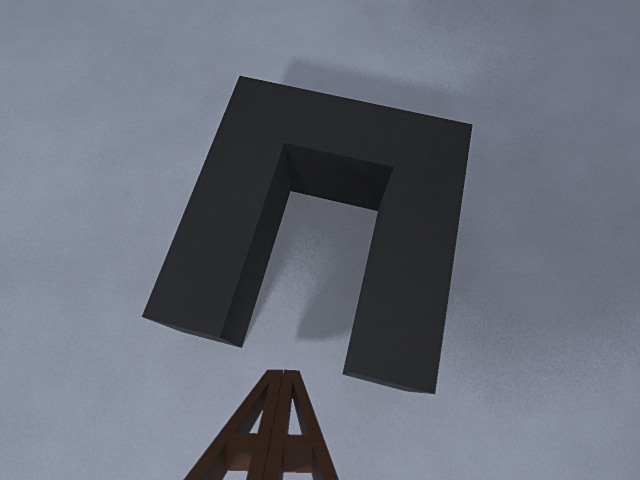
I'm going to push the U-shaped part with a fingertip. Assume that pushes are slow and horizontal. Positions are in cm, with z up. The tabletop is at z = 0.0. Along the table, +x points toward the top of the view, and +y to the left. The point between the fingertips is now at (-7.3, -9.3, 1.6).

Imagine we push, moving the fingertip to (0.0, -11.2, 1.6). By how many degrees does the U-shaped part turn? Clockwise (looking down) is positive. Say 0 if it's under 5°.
0

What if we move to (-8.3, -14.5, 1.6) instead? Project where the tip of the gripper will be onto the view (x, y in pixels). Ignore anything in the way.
(475, 416)

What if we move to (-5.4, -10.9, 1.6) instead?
(341, 311)
